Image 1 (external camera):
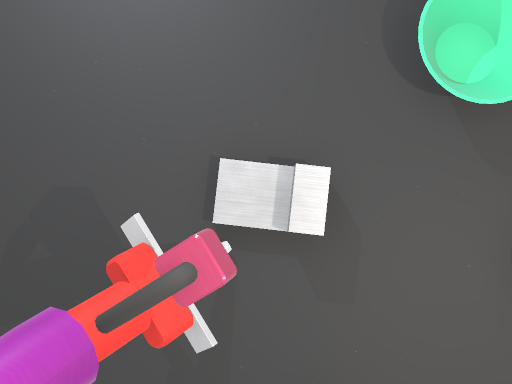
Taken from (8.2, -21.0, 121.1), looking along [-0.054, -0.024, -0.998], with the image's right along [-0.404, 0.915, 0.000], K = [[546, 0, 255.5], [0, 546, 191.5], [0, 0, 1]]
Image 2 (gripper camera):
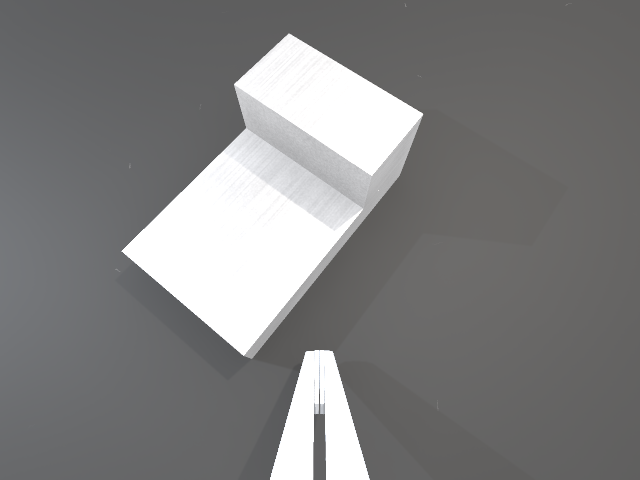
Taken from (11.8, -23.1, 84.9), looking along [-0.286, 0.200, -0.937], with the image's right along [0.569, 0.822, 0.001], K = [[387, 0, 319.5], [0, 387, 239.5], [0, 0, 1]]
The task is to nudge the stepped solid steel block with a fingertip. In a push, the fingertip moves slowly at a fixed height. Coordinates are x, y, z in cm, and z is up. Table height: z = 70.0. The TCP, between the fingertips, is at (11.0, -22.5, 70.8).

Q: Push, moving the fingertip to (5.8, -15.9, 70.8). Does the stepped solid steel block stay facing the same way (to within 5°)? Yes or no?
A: No

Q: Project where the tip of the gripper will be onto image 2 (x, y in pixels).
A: (378, 157)

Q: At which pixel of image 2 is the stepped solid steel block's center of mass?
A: (289, 183)

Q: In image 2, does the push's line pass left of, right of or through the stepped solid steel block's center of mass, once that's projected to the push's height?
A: Right of it
